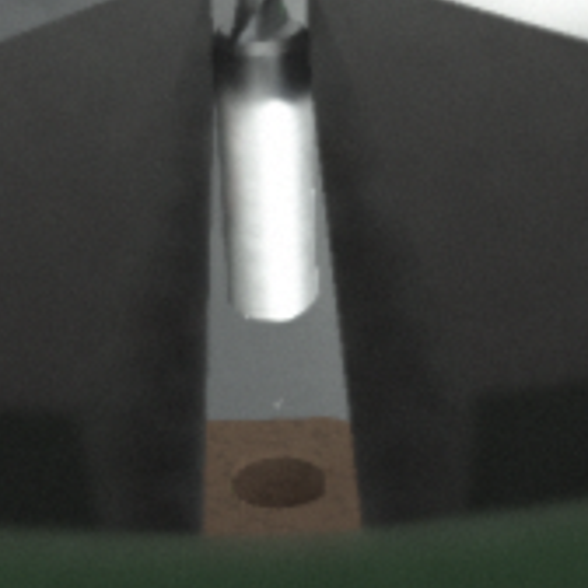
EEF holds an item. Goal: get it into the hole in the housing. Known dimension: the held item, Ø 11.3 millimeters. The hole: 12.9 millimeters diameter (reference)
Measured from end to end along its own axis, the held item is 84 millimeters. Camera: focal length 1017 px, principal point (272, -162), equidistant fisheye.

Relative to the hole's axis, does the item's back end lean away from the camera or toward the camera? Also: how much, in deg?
toward, 10°

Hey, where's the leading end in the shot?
(272, 300)

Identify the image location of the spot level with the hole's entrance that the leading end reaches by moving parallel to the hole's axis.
(279, 475)

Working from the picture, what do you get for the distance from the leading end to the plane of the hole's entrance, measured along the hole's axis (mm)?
28.2 mm

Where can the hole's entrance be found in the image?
(279, 477)

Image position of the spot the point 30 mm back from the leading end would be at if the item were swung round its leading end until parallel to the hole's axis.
(263, 75)

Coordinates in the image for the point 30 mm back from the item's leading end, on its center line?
(262, 89)

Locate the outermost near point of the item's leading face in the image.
(272, 320)

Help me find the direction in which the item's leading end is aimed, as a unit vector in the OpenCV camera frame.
[0.04, 0.98, 0.18]

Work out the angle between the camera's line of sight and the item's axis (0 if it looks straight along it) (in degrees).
54°

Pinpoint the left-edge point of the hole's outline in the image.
(232, 478)

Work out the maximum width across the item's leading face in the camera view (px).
71 px

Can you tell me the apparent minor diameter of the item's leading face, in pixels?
40 px
